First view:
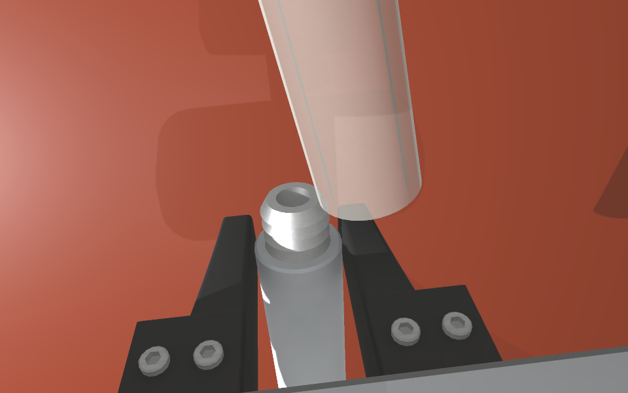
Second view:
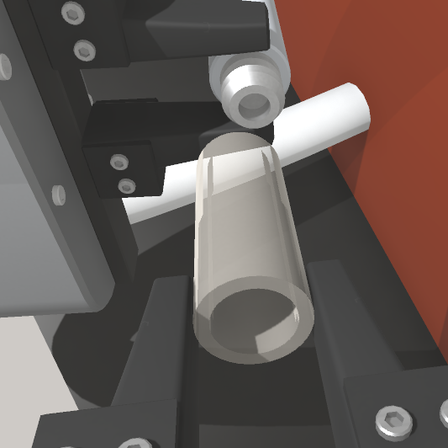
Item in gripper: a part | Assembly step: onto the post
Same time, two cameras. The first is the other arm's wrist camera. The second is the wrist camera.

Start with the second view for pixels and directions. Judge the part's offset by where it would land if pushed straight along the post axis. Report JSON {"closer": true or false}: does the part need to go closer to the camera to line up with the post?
{"closer": true}

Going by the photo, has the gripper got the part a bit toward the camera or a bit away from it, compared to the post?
A bit away from the camera, 15 mm.

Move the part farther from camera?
No

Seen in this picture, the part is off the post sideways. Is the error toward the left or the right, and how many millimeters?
Toward the left, 5 mm

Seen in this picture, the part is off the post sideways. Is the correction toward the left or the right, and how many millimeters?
Toward the right, 5 mm

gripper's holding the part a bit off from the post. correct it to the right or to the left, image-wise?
to the right

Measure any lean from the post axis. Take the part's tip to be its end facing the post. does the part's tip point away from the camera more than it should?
yes

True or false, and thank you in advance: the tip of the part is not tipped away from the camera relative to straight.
False

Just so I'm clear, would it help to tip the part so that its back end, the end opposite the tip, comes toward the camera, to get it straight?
No
